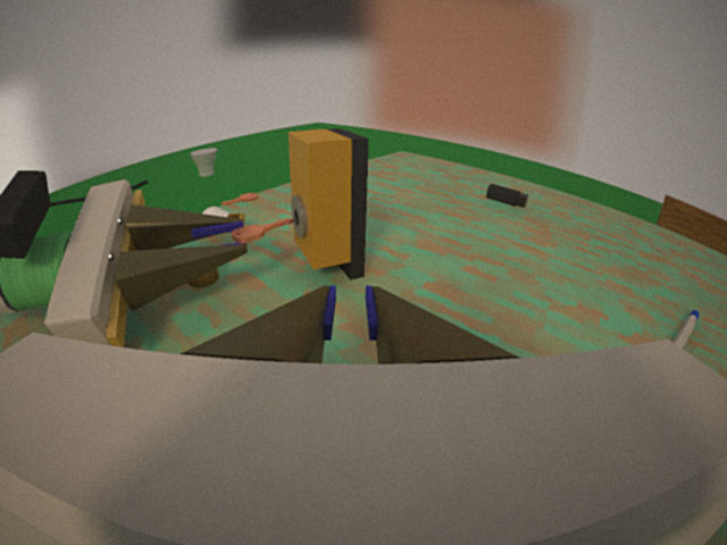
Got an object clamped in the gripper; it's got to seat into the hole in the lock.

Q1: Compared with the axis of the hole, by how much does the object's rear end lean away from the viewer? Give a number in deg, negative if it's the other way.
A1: -12
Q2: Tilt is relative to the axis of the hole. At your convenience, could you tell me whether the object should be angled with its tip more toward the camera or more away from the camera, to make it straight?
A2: Toward
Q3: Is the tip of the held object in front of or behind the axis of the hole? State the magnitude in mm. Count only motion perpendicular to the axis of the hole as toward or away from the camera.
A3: Can't tell exactly from this view: somewhere between 1.0 mm in front and 13.0 mm behind. A closer look or another angle would help.
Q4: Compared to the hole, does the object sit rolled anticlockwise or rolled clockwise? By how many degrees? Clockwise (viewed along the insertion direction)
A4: Unclear from this view: probably between 39° clockwise and 16° anticlockwise. A closer look or another angle would help.
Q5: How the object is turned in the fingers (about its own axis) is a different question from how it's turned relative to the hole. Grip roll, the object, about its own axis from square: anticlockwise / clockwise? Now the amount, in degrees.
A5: Unclear from this view: somewhere between 26° clockwise and 29° anticlockwise. A closer look or another angle would help.
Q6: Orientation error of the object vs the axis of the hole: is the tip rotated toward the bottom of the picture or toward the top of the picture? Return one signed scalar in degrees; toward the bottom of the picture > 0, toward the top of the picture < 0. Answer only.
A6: -6
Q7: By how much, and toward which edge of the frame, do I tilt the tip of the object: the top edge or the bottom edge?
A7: 6° toward the bottom edge
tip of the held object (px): [293, 219]
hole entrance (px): [296, 217]
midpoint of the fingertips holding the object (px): [245, 235]
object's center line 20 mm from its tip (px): [267, 227]
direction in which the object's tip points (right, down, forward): [0.79, -0.31, 0.53]
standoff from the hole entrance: 2.4 mm
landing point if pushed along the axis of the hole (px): [296, 219]
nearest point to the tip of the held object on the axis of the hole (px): [293, 217]
